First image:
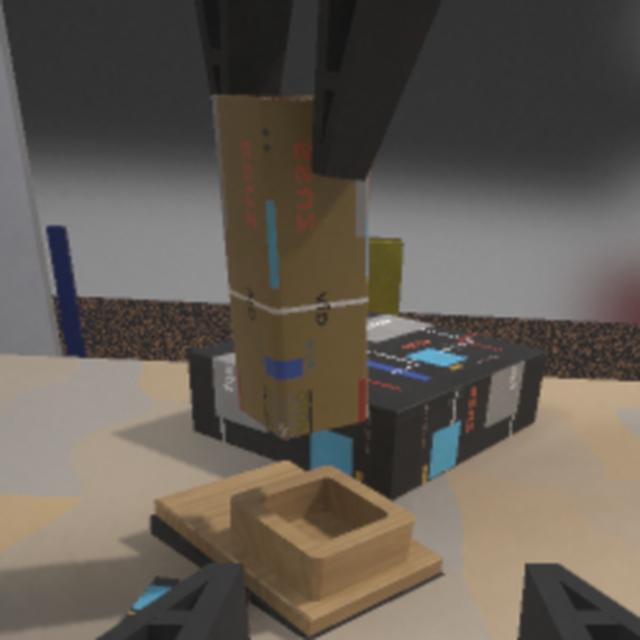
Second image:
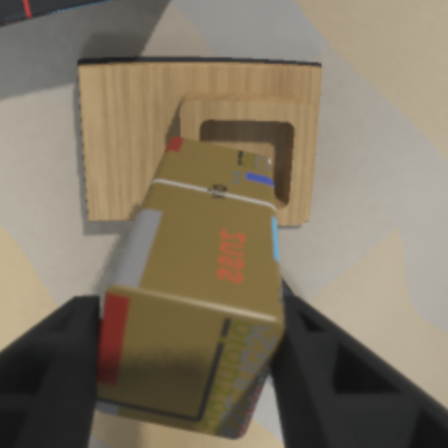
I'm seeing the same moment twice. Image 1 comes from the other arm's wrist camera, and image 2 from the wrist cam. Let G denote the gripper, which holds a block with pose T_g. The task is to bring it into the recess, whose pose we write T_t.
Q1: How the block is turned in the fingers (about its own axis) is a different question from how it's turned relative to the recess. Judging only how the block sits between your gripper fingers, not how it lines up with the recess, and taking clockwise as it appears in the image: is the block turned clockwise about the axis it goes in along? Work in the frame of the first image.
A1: Yes

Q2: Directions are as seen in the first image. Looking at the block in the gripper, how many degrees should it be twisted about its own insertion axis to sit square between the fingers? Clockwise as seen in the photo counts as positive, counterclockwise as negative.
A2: -11°

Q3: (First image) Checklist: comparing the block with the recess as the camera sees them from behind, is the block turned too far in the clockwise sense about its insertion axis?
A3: Yes

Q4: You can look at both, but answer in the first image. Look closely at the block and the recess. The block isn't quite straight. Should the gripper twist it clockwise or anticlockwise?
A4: anticlockwise

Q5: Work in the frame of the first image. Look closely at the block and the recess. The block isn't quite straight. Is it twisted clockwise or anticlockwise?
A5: clockwise

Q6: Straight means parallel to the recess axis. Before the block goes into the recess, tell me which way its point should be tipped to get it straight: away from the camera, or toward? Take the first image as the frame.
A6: Away

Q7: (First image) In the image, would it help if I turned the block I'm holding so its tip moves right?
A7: No

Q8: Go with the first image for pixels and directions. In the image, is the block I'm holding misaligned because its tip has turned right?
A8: Yes

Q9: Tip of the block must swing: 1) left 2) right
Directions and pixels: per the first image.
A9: 1

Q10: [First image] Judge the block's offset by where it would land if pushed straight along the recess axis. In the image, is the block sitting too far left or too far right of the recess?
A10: Left

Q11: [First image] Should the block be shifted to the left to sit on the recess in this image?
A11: No

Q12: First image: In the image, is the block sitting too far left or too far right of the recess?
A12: Left

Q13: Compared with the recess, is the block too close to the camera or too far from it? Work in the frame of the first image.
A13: Too far

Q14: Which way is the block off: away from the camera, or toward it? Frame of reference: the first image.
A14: away

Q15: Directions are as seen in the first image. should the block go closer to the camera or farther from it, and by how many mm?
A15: closer to the camera, 9 mm
